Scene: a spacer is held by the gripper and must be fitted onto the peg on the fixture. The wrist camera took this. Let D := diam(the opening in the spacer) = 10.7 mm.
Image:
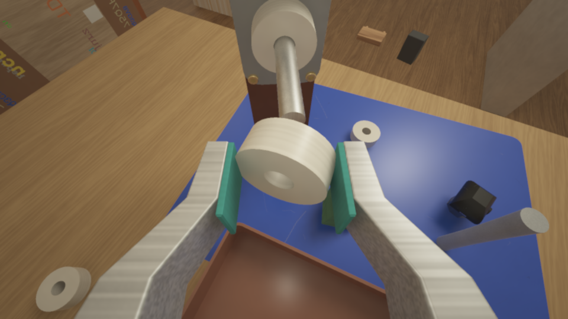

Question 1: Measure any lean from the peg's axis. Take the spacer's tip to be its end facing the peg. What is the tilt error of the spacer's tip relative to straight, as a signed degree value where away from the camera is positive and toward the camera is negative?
+5.3°

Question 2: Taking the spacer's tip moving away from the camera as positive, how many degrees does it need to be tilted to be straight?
-5.3°

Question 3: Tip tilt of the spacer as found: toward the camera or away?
As found, the tip is tilted 5.3° away from the camera.

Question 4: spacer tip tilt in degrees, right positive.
24.2

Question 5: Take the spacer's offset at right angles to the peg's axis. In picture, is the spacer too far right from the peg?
No

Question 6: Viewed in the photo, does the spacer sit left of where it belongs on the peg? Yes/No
Yes
